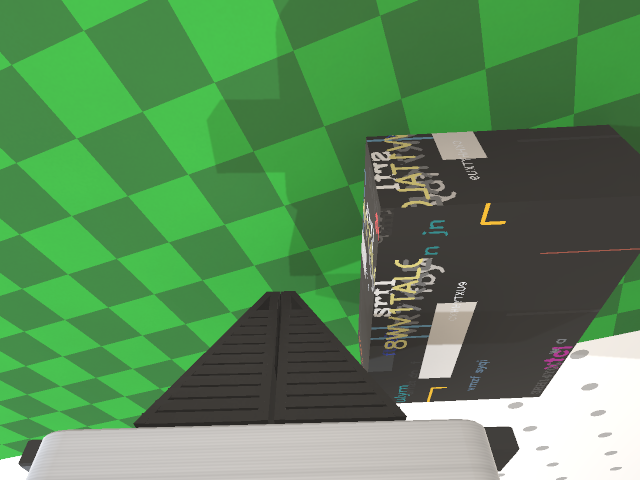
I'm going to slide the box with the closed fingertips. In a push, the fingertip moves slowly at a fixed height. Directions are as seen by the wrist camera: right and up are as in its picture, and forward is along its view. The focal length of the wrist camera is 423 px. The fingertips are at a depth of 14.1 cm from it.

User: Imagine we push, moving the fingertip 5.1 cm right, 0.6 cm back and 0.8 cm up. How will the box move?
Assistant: It slides along with almost no turn.

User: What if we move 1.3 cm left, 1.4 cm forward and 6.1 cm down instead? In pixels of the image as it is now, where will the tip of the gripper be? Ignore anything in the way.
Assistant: [249, 462]

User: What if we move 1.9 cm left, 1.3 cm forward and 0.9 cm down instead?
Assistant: [232, 321]

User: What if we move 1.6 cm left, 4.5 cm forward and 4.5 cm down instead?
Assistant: [254, 389]

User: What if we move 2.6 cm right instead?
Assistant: [358, 302]
